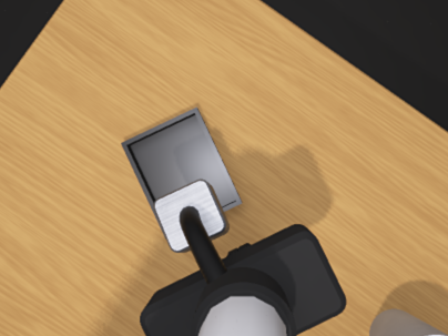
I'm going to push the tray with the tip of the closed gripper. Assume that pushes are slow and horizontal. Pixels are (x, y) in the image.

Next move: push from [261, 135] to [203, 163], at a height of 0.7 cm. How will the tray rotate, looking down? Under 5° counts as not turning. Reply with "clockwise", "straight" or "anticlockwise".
straight
